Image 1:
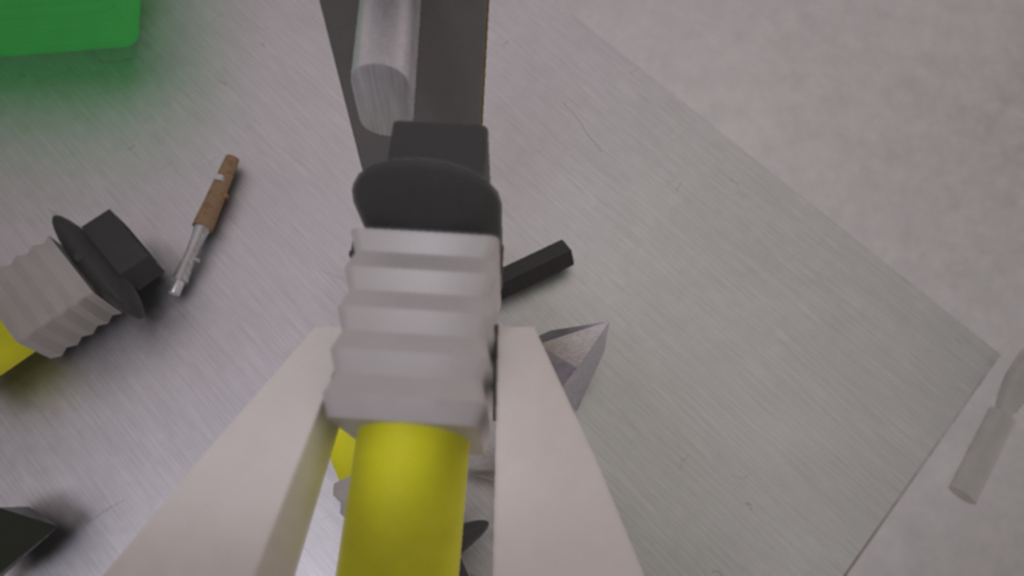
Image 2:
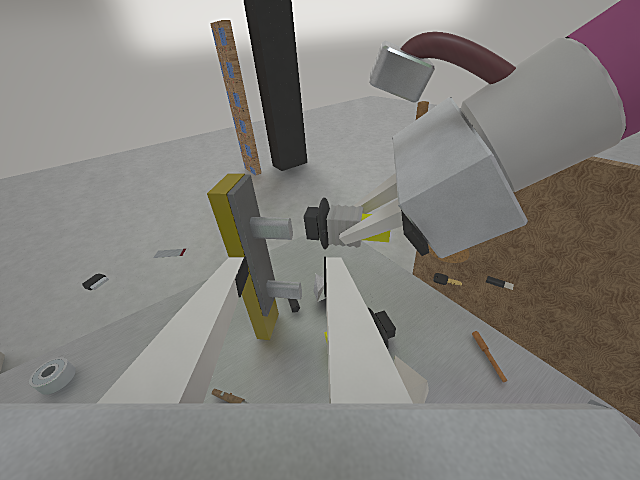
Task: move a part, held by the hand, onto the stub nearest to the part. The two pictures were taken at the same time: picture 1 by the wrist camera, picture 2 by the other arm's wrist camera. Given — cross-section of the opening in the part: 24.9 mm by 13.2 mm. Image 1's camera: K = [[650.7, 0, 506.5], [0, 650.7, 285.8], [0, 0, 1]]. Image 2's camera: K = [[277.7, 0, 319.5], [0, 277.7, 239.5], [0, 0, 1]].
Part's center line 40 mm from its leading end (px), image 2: (347, 226)
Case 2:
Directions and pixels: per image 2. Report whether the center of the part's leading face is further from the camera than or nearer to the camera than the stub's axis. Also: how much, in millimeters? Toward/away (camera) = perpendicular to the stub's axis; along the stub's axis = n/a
Further, 12 mm
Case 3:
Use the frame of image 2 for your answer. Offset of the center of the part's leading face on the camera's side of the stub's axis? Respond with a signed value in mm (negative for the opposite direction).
-12
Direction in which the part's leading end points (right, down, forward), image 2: [-0.97, -0.08, 0.22]
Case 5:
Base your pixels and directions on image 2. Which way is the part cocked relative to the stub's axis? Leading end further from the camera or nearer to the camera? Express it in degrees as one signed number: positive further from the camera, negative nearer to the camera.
3.0
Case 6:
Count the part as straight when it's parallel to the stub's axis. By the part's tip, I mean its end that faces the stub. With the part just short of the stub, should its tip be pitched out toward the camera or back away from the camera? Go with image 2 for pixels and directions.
Out toward the camera
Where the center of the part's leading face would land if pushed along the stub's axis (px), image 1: (449, 109)
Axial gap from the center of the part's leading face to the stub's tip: 14 mm
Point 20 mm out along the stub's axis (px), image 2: (310, 229)
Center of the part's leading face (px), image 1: (446, 166)
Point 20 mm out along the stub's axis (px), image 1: (375, 187)
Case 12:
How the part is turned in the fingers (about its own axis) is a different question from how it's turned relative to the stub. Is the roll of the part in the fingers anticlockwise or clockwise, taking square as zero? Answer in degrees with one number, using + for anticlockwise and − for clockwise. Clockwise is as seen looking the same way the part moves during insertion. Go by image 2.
0.0
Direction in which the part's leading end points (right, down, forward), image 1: [0.06, -0.92, 0.38]
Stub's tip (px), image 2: (290, 229)
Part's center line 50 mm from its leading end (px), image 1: (417, 414)
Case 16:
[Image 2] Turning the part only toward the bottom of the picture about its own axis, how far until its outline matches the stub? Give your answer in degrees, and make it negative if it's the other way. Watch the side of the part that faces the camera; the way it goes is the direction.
-3.9
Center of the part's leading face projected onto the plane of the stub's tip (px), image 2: (294, 222)
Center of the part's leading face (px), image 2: (307, 223)
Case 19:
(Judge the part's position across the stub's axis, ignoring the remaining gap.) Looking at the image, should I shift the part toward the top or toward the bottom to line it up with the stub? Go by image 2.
Shift it toward the bottom of the image.
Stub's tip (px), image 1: (383, 102)
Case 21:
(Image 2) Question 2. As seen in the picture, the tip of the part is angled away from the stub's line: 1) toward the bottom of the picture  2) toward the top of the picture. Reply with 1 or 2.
2
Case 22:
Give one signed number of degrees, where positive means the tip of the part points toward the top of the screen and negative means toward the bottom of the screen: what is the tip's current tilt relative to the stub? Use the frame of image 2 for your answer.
2.2
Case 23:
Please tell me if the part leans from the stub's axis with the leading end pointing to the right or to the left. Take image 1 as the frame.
Right
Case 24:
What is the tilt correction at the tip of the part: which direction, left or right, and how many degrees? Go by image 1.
Left, 3.7°
